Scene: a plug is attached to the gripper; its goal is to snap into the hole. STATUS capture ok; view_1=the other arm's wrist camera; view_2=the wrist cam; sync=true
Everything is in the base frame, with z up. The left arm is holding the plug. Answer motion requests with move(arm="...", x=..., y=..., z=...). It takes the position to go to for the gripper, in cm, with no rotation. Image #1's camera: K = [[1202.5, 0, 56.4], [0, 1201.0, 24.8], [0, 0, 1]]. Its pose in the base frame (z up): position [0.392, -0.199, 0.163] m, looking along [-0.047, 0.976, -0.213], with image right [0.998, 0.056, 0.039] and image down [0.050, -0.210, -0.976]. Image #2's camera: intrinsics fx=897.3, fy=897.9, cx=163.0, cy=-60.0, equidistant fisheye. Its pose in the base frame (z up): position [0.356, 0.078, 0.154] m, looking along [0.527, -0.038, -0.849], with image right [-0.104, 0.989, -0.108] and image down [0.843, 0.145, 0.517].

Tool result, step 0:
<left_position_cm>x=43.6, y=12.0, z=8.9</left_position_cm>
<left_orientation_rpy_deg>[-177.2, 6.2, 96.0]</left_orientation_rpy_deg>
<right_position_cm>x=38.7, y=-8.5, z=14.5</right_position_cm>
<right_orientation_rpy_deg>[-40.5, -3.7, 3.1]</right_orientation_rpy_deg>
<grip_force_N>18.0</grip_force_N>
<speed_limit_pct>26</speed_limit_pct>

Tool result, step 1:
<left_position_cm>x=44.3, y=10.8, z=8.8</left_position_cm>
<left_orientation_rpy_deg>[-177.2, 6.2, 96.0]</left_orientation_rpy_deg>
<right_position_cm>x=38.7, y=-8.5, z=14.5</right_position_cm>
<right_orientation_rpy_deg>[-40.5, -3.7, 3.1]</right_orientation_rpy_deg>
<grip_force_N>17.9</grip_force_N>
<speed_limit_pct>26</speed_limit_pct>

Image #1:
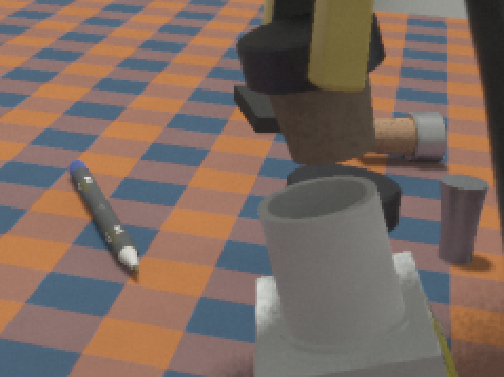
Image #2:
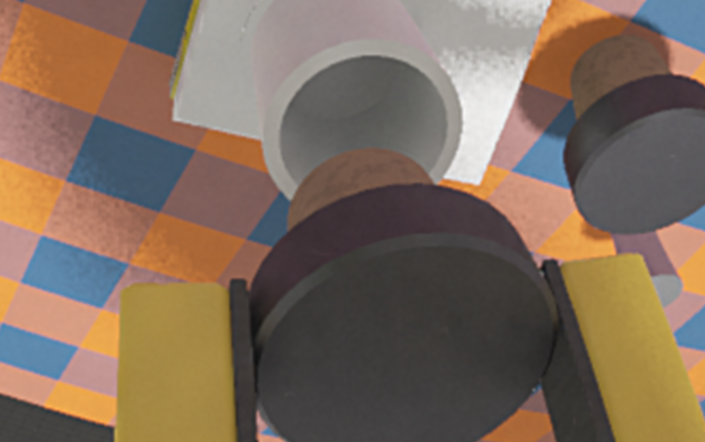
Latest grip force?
17.9 N

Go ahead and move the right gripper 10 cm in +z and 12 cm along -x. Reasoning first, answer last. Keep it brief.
Now at x=38.7, y=-8.5, z=14.5
Move by x=-12.0, y=0.0, z=10.0
x: 38.7 - 12.0 = 26.7
y: -8.5 + 0.0 = -8.5
z: 14.5 + 10.0 = 24.5
So: move(arm="right", x=26.7, y=-8.5, z=24.5)
